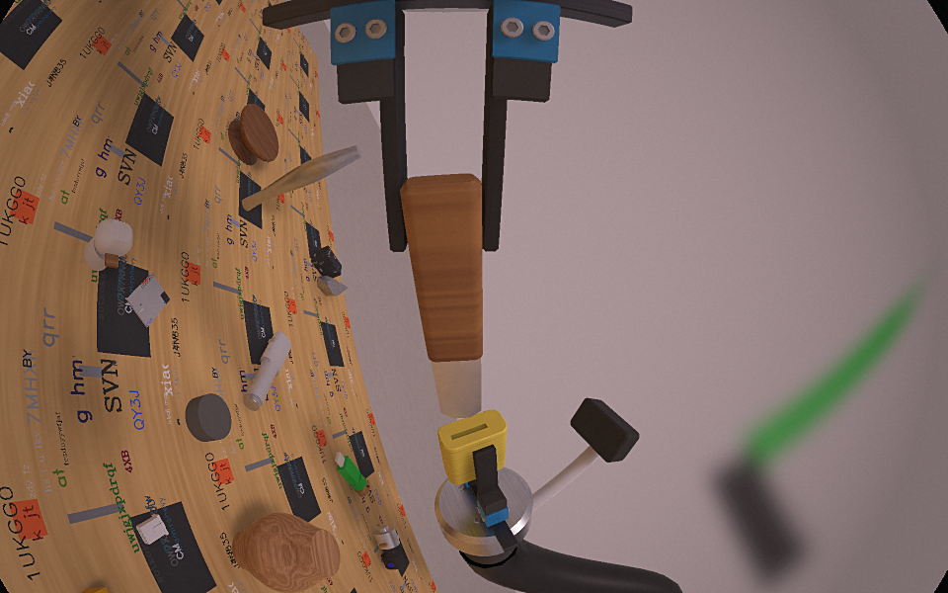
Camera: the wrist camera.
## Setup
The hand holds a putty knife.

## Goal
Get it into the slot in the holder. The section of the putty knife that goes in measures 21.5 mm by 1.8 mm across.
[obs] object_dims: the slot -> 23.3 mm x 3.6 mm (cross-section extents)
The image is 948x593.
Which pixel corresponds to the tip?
(461, 417)

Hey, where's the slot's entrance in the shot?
(469, 431)

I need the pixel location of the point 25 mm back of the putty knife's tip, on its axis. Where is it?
(459, 393)

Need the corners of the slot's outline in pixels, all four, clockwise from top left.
(450, 435), (485, 423), (488, 427), (452, 439)

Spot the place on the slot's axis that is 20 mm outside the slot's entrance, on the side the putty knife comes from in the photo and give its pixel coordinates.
(467, 410)

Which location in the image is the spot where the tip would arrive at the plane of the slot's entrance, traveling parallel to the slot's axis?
(464, 439)

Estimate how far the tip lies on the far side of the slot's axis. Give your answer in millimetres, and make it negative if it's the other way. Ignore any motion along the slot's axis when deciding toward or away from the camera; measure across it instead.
-5.4

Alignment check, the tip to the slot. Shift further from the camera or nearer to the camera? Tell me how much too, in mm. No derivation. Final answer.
further, 5.4 mm

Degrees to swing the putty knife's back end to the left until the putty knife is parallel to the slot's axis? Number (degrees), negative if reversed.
0

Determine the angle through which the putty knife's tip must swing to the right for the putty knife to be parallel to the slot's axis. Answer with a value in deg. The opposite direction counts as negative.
0

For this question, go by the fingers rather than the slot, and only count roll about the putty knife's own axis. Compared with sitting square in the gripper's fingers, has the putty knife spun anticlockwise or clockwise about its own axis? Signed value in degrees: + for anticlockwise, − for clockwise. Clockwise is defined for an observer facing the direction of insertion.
1

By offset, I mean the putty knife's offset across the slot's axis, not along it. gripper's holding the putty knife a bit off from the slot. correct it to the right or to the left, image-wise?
to the right

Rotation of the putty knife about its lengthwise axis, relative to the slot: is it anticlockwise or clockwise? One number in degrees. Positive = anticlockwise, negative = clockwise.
-20

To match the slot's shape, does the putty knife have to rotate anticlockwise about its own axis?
yes

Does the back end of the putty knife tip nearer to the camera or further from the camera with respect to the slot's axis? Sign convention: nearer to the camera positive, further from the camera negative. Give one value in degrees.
11

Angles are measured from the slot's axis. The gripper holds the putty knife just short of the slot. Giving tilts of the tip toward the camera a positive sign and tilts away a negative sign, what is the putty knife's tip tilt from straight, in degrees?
-11°
